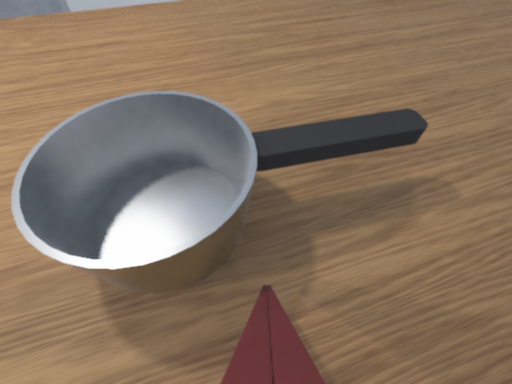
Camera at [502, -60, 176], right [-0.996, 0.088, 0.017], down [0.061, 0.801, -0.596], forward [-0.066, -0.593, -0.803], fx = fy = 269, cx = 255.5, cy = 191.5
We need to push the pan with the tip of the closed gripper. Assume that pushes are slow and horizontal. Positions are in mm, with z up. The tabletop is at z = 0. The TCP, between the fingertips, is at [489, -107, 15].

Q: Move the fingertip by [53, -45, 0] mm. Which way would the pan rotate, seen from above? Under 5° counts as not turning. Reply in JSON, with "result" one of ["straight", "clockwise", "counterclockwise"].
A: {"result": "clockwise"}

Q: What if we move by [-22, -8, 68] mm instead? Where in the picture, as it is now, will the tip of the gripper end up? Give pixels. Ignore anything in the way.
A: [325, 215]
